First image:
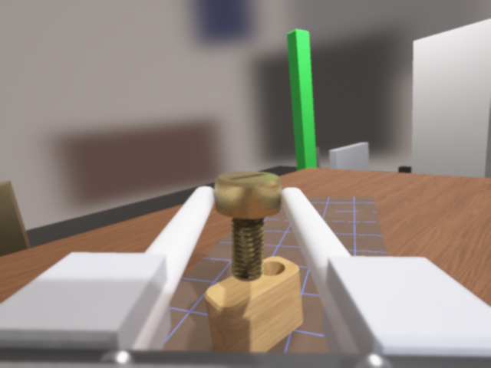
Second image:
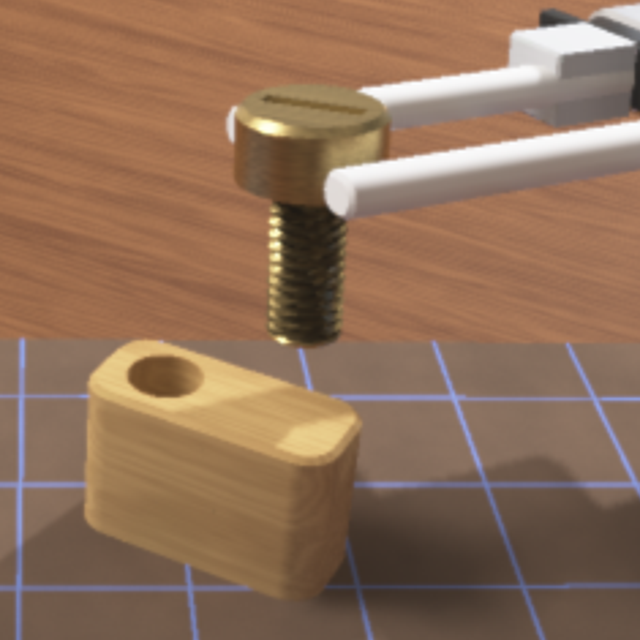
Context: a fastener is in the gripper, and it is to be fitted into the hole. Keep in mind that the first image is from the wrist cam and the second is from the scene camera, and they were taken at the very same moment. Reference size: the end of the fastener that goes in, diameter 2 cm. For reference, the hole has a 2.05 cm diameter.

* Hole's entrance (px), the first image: [271, 268]
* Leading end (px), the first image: [247, 273]
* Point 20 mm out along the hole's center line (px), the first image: [268, 243]
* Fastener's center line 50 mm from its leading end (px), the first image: [248, 195]
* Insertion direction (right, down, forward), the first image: [0.12, 0.97, 0.21]
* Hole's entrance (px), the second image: [165, 376]
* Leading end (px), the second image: [304, 333]
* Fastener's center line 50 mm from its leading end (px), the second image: [311, 148]
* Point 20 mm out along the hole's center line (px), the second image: [169, 310]
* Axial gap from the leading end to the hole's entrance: 1.62 cm
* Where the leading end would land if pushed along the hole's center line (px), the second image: [298, 385]
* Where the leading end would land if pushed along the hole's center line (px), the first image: [250, 296]
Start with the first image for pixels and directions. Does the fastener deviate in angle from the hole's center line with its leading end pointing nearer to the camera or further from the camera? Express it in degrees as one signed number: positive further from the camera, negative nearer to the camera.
0.4
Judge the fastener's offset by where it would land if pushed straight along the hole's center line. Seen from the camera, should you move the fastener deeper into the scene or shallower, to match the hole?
Deeper
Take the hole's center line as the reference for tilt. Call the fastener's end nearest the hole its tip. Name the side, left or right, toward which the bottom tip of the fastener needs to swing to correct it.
right
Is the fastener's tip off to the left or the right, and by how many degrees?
The left, 7.1°
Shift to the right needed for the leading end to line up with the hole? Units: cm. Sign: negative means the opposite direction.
1.65
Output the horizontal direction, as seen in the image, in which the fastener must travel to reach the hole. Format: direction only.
right
